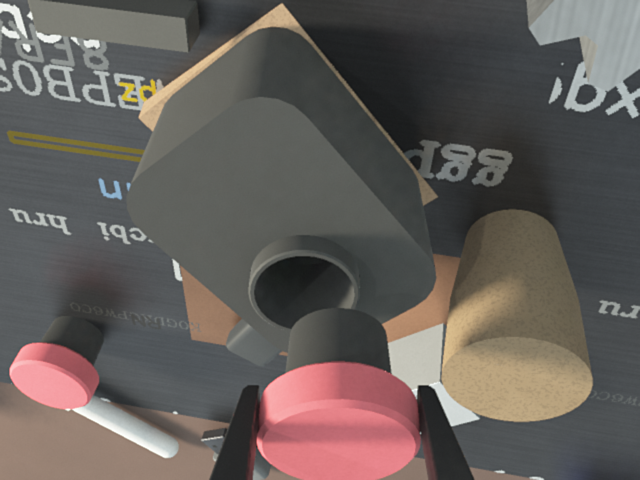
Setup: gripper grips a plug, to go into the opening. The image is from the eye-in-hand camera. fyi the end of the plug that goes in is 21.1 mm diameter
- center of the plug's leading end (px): (338, 339)
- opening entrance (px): (304, 294)
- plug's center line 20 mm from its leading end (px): (338, 426)
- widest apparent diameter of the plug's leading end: 97 px
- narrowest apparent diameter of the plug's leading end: 59 px
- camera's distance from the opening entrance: 14.9 cm
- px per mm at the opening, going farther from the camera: 3.4
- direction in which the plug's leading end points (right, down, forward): [0.02, -0.70, 0.71]
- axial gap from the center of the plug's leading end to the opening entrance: 11.0 mm
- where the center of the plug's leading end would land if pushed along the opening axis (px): (337, 302)

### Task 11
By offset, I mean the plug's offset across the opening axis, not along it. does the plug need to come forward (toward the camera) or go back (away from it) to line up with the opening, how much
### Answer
forward, 2.2 mm

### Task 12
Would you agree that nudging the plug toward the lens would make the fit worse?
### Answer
No

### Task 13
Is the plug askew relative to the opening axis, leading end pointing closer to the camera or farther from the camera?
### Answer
closer

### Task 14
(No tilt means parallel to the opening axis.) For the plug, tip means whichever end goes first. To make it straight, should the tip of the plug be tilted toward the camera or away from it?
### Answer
The tip should be tilted 7.3° away from the camera.

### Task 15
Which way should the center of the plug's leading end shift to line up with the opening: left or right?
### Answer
left

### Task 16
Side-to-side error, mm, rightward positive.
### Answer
7.3 mm

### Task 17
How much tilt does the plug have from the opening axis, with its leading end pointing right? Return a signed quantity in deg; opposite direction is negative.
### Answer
+0.5
